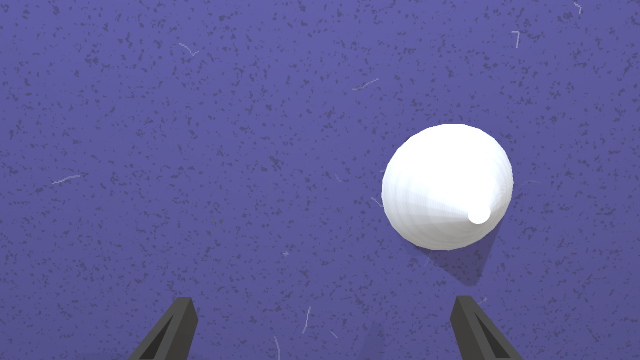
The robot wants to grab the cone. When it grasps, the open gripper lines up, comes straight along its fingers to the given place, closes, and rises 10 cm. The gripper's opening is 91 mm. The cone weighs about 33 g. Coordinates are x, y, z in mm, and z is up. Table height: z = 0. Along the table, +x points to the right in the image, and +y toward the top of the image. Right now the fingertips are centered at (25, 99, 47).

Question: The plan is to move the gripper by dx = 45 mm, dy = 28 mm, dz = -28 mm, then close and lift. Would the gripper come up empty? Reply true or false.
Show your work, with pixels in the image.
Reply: Open fingertips: (323, 208) and (545, 206)
Their height above the table: 19 mm
Way in: clear.
The fingers overlap it by 14 mm from their tips.
They meet a corner or a slope.
That's too steep for friction to hold.
Answer: true
